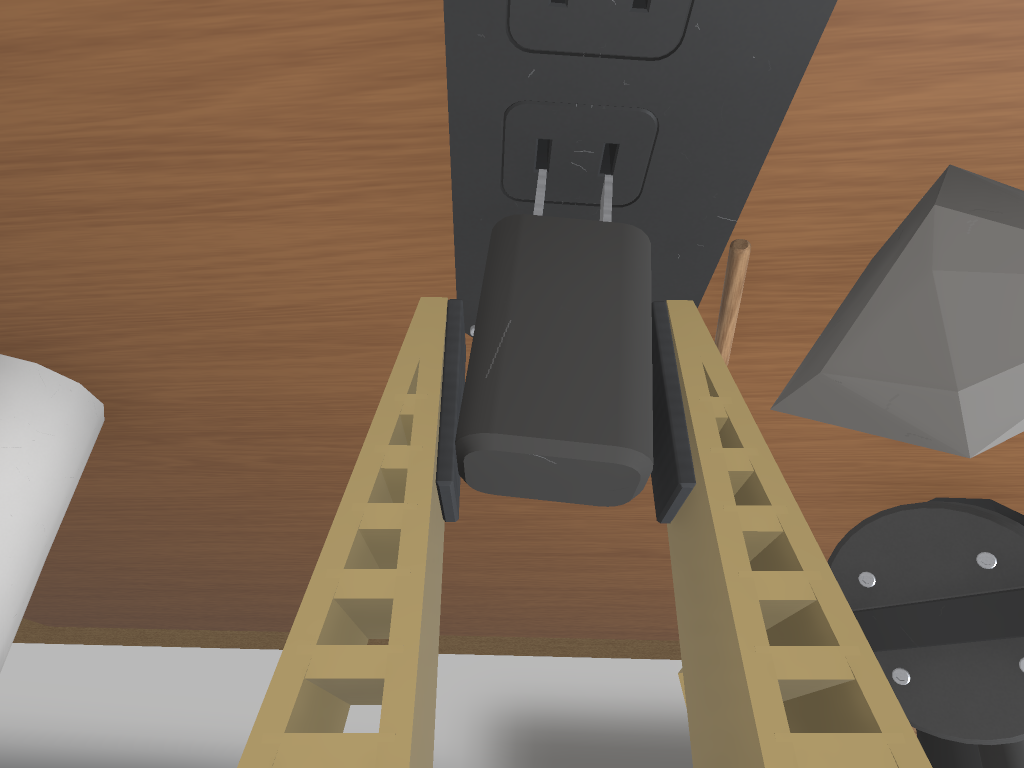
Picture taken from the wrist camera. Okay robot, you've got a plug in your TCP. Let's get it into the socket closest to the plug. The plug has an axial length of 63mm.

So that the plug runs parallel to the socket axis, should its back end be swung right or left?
Right
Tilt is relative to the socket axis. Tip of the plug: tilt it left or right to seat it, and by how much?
Left by 4°
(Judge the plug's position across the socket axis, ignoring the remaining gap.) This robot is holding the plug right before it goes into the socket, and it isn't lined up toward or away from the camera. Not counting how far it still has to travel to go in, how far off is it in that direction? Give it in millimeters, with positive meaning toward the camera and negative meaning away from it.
-4.2 mm
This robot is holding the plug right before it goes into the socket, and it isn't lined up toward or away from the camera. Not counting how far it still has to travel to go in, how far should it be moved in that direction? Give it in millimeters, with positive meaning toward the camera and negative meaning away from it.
+4.2 mm
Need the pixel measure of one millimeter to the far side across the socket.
4.3
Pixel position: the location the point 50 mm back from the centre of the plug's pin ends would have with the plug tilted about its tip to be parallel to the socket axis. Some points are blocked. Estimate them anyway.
x=577, y=402
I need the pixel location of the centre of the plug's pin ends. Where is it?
x=574, y=183
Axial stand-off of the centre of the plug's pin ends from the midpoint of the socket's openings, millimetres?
2.3 mm
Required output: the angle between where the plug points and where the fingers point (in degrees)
6°
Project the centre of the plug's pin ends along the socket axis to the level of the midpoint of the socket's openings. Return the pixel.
x=574, y=176
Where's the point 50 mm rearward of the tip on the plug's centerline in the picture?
x=556, y=400
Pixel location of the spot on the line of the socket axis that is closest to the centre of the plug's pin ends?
x=575, y=166
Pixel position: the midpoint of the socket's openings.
x=575, y=158
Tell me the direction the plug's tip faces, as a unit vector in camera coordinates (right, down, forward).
[0.11, -0.84, 0.53]
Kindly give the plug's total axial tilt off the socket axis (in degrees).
4°
